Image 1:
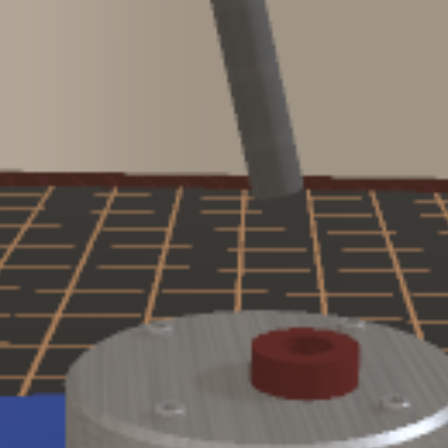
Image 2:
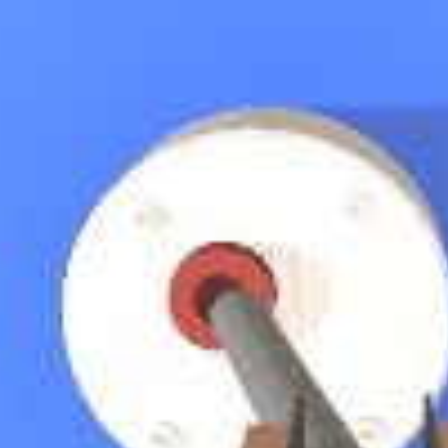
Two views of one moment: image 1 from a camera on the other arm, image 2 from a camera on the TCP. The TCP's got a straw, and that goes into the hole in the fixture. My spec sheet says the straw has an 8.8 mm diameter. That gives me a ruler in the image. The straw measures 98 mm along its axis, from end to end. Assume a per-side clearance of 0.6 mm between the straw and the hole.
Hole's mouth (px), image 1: (305, 344)
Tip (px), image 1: (278, 190)
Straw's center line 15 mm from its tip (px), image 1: (260, 104)
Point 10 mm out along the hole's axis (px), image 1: (306, 289)
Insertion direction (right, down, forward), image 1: [-0.02, 0.99, 0.16]
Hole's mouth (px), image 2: (220, 301)
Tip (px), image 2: (238, 316)
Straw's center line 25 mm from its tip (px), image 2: (264, 361)
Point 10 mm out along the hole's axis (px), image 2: (214, 316)
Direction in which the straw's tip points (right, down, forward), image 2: [-0.23, 0.04, 0.97]
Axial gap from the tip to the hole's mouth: 29 mm
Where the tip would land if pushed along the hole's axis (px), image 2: (252, 273)
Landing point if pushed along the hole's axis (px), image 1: (275, 355)
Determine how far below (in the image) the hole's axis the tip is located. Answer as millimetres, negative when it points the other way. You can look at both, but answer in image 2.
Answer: -5
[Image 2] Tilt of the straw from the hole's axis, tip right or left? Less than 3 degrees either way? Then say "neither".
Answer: Left
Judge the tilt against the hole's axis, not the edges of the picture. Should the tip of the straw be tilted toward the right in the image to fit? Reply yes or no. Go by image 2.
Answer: yes
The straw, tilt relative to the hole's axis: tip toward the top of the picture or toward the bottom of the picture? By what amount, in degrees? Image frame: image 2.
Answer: 0 degrees
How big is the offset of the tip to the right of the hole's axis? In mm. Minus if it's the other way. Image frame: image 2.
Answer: 6
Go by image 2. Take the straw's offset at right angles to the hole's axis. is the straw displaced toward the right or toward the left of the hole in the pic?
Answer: toward the right
